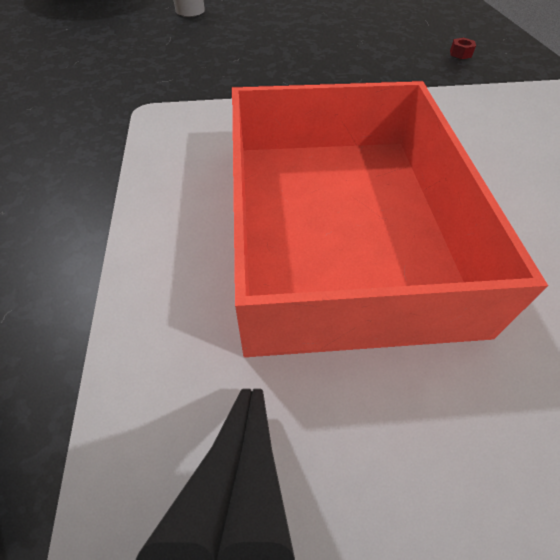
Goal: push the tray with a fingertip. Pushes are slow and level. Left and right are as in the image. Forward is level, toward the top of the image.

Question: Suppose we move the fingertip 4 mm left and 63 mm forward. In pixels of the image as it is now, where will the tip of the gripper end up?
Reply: [249, 270]

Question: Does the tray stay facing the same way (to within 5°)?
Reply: No.

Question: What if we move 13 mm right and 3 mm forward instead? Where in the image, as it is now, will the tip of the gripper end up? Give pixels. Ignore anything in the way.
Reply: [283, 387]

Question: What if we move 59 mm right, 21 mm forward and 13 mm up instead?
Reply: [395, 333]

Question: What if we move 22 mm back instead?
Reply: [249, 451]

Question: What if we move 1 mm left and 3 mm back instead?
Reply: [249, 400]

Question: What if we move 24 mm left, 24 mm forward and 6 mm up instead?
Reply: [197, 333]
